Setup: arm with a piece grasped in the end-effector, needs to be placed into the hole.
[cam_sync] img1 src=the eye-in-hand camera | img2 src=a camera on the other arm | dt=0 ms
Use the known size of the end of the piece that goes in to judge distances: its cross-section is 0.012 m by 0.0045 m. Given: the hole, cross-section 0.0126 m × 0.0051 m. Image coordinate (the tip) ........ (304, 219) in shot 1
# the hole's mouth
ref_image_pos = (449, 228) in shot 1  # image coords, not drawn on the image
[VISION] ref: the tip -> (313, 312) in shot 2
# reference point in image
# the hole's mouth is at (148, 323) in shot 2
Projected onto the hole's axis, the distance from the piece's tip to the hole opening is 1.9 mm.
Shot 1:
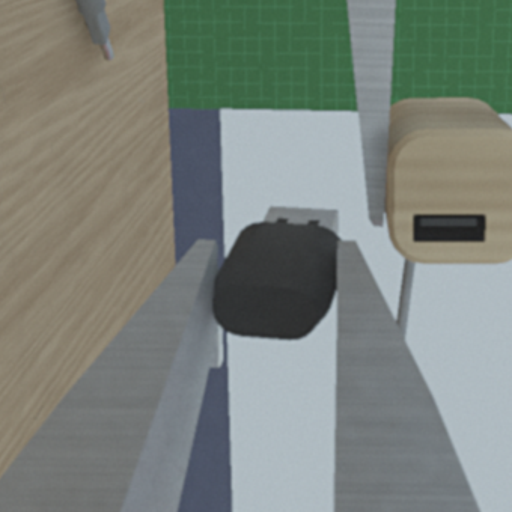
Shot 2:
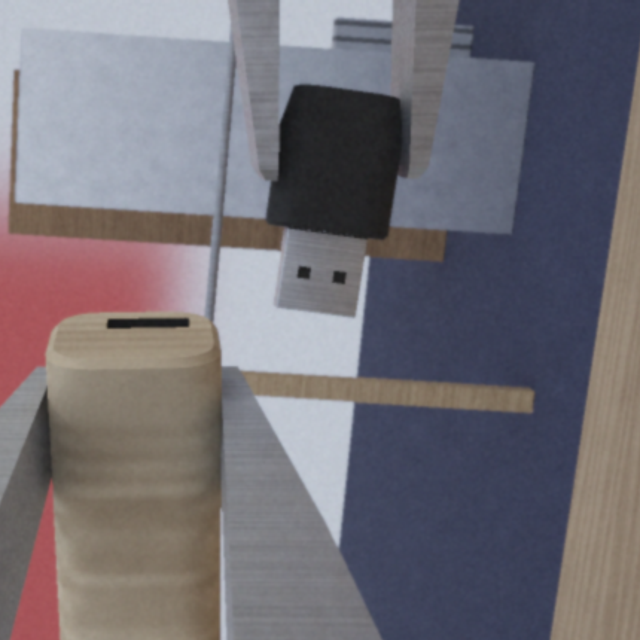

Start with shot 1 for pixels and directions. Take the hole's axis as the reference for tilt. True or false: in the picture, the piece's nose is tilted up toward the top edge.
True
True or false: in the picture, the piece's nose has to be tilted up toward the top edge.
False
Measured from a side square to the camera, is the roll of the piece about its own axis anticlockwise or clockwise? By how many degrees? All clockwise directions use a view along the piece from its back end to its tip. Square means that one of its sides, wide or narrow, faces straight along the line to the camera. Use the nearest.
22° anticlockwise
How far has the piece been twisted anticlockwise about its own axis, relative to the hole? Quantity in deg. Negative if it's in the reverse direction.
-1
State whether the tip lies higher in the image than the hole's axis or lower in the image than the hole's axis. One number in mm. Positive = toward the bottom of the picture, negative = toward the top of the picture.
-1.8
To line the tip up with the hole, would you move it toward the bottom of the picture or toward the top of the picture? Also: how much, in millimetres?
1.8 mm down
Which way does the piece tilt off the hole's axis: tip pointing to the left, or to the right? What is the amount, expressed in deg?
9° right
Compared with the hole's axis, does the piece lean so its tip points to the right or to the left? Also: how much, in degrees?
9° right
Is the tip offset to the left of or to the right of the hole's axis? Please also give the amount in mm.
24.9 mm left
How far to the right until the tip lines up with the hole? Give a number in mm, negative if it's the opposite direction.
24.9
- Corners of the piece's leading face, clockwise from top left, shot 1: (269, 205), (338, 209), (339, 232), (270, 228)
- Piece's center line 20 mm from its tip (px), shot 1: (281, 273)
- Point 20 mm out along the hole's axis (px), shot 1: (460, 256)
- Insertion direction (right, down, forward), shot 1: [0.05, -0.21, 0.98]
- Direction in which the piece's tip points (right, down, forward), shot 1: [0.19, -0.43, 0.88]
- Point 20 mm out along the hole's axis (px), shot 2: (145, 192)
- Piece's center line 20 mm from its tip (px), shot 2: (333, 178)
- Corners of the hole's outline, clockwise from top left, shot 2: (107, 318), (189, 317), (190, 327), (106, 328)
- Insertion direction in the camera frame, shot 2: [0.01, 0.94, 0.33]
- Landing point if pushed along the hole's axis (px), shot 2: (313, 324)
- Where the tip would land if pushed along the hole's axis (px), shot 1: (304, 216)
